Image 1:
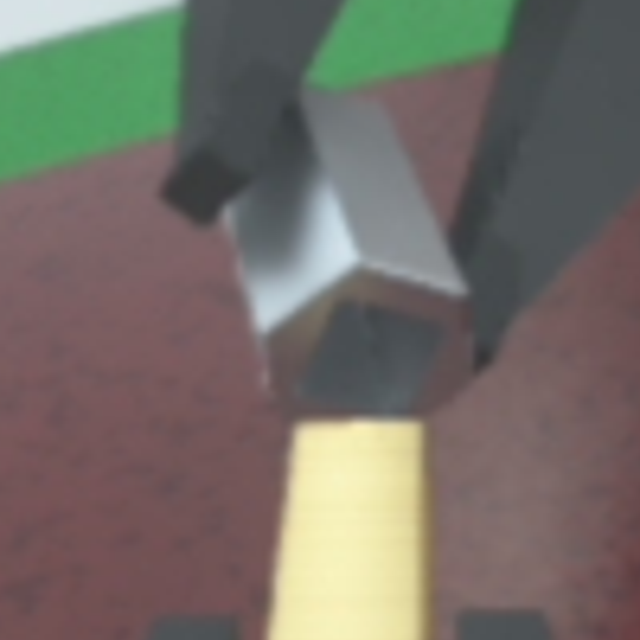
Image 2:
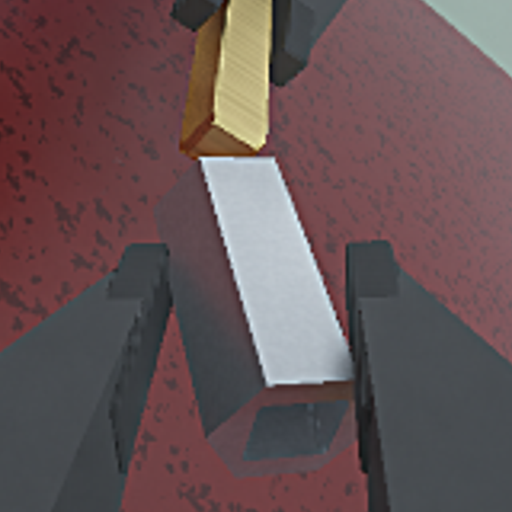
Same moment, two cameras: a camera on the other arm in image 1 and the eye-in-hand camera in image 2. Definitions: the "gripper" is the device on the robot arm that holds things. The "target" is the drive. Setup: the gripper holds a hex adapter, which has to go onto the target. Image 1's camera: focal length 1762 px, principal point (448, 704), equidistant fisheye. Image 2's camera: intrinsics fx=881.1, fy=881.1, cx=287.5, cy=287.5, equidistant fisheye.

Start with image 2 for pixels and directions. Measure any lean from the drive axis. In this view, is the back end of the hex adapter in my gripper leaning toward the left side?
No
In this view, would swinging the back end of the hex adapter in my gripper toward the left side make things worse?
No
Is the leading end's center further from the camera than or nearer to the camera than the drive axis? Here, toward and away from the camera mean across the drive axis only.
nearer
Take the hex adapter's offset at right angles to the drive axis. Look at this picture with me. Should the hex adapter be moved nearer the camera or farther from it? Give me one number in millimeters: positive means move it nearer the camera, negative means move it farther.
-2.3 mm
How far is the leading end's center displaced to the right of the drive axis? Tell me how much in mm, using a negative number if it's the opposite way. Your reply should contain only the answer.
1.2
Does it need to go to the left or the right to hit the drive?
left
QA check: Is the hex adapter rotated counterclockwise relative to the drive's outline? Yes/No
Yes
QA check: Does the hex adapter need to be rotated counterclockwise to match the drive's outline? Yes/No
No
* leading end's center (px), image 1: (369, 359)
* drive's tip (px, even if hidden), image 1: (363, 472)
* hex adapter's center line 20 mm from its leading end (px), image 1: (328, 238)
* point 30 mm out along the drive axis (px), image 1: (373, 311)
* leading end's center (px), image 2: (224, 206)
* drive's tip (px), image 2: (221, 151)
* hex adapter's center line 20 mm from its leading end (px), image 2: (260, 321)
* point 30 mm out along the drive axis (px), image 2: (205, 308)
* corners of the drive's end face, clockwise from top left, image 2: (215, 120), (259, 148), (227, 180), (183, 154)
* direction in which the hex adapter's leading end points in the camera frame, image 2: [-0.25, -0.72, 0.65]
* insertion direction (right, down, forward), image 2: [0.01, -0.74, 0.68]
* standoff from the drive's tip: 14.3 mm
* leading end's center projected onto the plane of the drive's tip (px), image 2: (230, 139)
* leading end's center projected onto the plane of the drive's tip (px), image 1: (364, 441)
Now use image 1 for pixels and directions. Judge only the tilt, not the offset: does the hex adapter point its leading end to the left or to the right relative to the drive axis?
right
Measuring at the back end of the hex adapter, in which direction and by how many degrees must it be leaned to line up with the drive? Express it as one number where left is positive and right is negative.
-12.7°
